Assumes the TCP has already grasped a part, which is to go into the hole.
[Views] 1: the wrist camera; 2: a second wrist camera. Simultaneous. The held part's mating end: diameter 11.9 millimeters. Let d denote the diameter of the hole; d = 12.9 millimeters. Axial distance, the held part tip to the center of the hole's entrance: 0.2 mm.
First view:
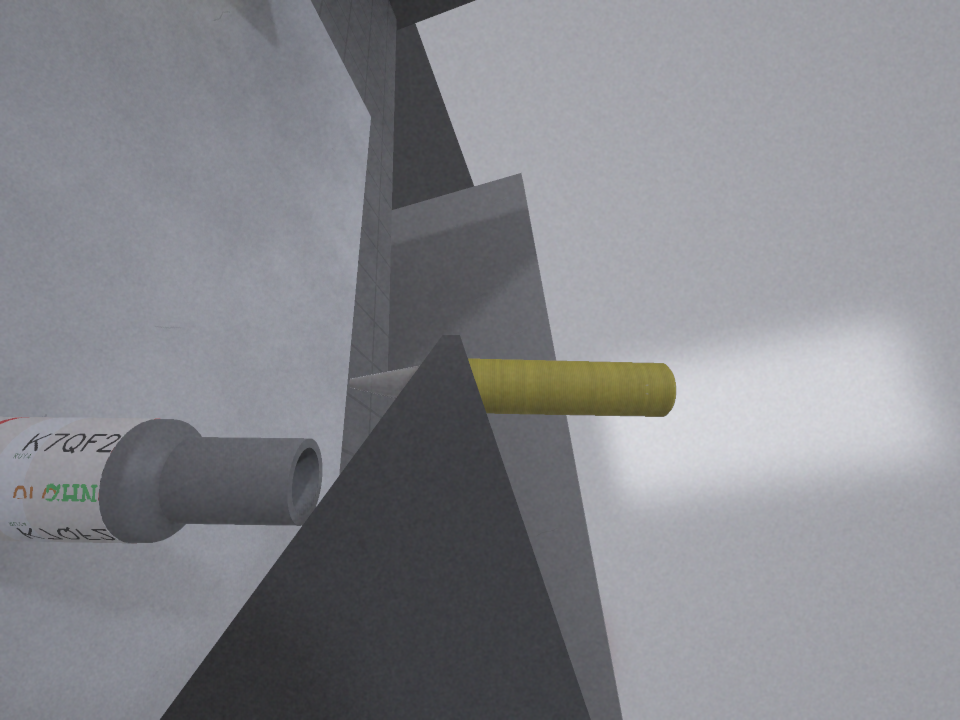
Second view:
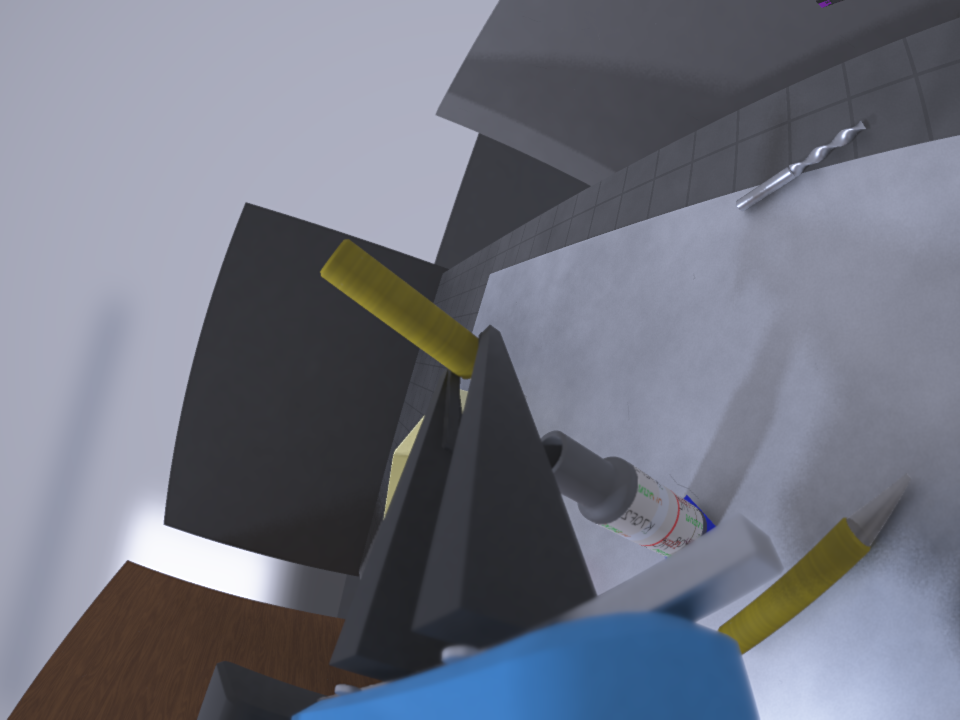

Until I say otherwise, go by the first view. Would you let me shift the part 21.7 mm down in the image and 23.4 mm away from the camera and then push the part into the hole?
No. That move goes the wrong way. Swing the part's rear end 3° towards the camera, pivoting on its tip. Shift the part 21.7 mm down in the image and 23.4 mm towards the camera. Then slide it straight in.

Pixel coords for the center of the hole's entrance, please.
(306,480)

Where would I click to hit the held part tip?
(350,383)

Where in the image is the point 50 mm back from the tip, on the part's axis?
(543,387)

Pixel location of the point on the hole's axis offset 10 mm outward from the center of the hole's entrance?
(356,481)

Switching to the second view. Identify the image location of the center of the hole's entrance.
(546,455)

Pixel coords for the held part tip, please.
(524,398)

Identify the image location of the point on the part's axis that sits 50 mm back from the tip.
(413,315)

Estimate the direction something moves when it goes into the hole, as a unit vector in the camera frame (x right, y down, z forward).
[0.77, 0.52, 0.38]

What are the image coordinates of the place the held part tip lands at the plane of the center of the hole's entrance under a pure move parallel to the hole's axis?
(524,398)

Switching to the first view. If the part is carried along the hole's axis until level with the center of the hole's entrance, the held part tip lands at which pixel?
(349,383)
